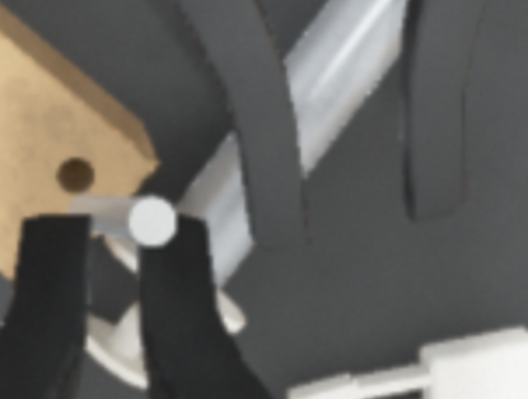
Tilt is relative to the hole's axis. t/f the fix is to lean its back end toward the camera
false

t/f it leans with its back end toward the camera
true

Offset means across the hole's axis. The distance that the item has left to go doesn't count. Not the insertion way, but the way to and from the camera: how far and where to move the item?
1.6 mm farther from the camera

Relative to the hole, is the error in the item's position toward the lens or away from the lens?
Toward the lens

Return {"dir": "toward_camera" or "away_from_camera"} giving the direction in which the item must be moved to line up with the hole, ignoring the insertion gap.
{"dir": "away_from_camera"}

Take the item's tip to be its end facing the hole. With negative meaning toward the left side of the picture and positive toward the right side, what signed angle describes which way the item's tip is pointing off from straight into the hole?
-9°

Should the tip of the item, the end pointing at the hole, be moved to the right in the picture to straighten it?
Yes

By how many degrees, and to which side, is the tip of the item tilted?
9° to the left
